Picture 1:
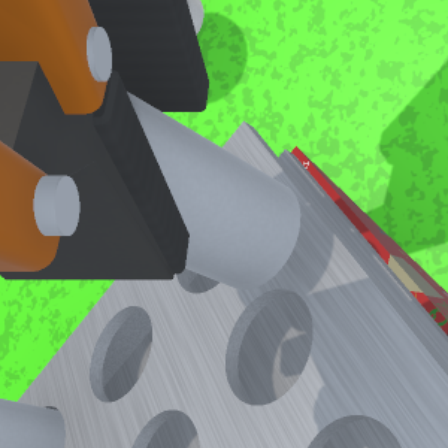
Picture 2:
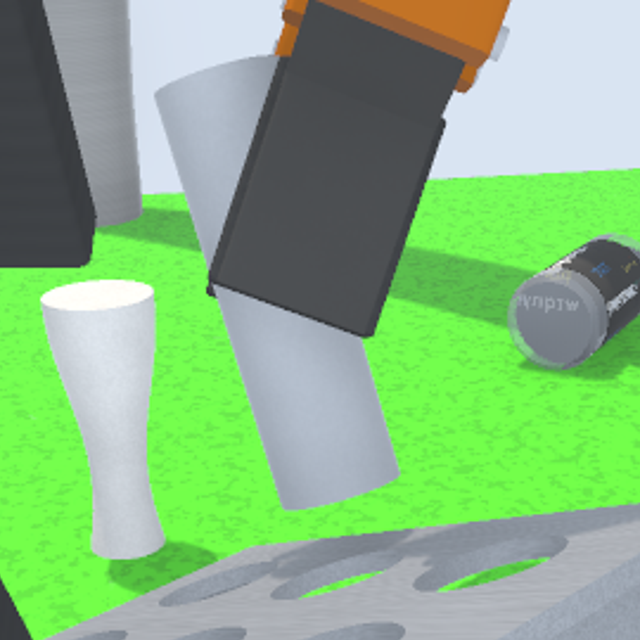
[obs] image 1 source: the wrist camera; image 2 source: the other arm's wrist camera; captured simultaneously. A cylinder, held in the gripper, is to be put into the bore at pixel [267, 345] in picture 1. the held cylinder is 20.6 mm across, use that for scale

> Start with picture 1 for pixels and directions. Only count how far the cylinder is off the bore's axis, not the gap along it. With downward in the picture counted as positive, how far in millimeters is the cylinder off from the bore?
-17 mm
